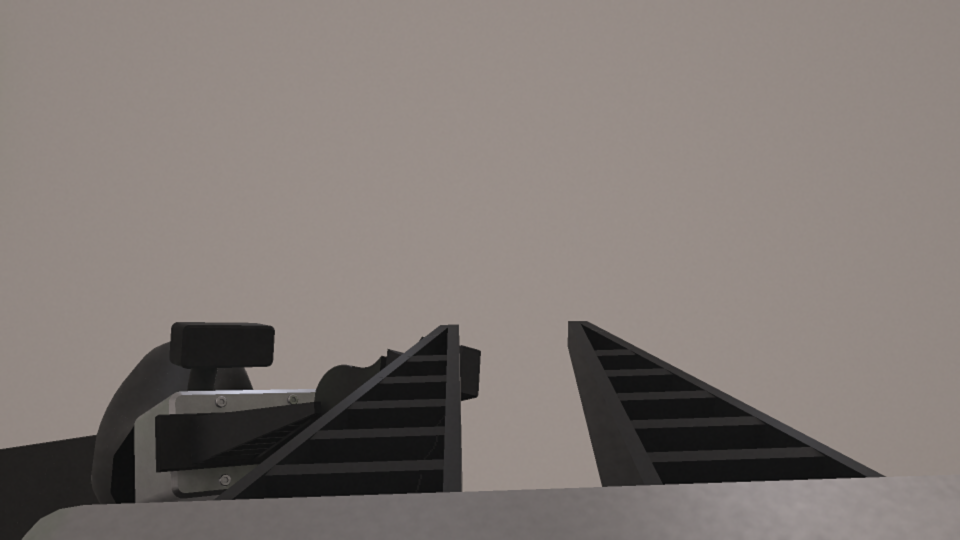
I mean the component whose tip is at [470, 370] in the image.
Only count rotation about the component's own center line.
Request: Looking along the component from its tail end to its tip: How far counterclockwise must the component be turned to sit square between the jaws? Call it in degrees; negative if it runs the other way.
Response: -11.9
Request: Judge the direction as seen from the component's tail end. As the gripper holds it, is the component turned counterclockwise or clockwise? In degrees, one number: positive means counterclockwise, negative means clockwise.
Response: 11.9
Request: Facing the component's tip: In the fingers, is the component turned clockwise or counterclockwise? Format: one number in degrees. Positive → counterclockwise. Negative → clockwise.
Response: -11.9
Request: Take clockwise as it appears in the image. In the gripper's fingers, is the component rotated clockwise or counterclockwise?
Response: clockwise
